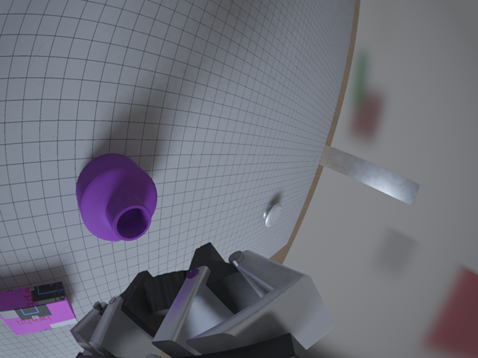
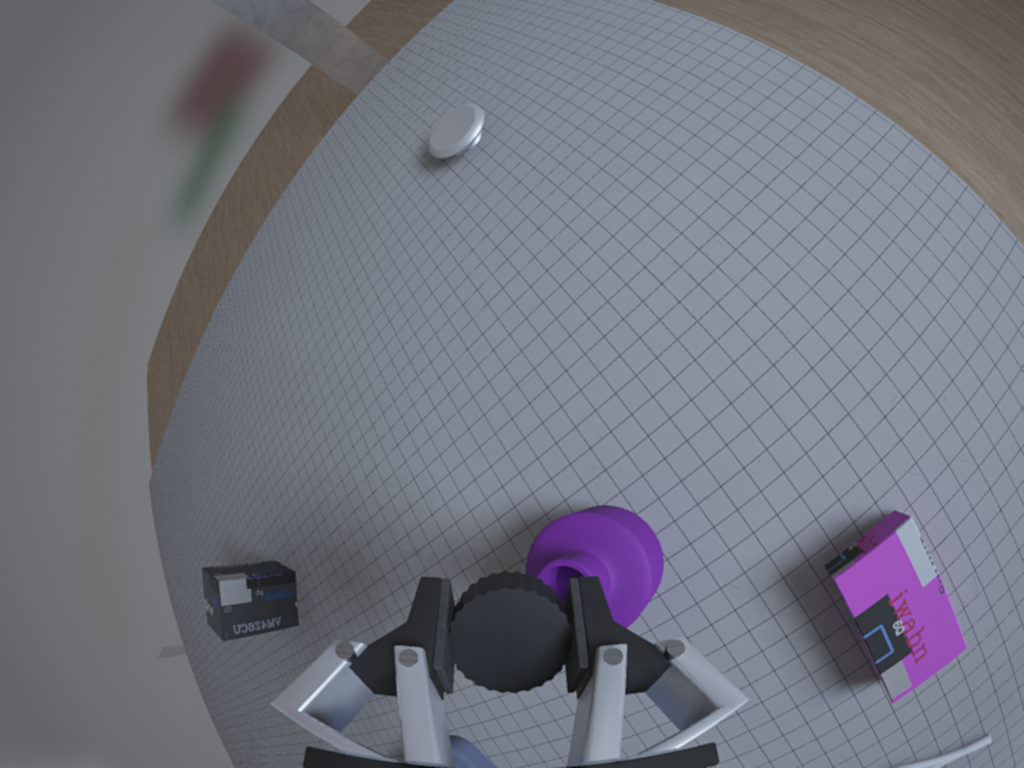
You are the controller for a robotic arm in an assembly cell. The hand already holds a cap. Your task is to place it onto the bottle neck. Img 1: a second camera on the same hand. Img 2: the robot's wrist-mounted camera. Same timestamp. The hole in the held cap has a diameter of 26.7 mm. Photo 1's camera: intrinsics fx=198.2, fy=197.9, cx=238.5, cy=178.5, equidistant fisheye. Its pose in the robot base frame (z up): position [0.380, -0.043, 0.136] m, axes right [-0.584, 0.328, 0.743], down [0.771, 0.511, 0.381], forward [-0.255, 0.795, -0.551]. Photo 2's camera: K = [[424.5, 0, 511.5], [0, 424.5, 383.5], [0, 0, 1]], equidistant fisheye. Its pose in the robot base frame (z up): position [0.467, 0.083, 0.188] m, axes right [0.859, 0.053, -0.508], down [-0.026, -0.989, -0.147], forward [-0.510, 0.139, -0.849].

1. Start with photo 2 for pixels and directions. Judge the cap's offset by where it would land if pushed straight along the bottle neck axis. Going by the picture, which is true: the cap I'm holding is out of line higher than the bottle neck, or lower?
higher
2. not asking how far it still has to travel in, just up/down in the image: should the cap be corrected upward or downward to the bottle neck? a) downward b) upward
a
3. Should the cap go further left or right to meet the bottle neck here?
left
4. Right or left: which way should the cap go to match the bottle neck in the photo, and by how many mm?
Left, 2 mm
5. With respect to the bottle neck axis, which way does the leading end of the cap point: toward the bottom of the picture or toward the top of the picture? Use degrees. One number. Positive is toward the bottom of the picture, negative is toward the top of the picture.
-2
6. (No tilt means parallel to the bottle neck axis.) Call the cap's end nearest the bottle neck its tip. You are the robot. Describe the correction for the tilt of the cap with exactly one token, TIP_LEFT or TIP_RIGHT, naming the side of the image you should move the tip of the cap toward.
TIP_RIGHT
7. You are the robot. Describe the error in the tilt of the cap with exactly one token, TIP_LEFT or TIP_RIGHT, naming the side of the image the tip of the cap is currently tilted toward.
TIP_LEFT
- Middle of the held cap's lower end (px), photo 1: (177, 280)
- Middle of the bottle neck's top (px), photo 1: (133, 223)
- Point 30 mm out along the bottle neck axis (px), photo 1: (158, 257)
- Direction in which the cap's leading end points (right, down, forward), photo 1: [-0.32, -0.73, 0.61]
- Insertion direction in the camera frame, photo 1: [-0.74, -0.38, 0.55]
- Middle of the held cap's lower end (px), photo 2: (509, 621)
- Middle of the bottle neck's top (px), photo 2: (564, 592)
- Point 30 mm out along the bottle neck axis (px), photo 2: (525, 618)
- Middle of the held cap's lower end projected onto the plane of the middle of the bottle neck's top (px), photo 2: (571, 582)
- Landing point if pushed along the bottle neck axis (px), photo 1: (136, 229)
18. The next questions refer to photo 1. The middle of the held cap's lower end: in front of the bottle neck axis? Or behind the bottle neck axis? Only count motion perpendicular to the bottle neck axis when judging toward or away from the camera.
Behind
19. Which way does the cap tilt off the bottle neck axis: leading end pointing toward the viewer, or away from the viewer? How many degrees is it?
Toward, 13°
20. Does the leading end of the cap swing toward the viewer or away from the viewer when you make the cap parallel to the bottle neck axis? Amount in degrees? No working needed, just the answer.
Away, 13°
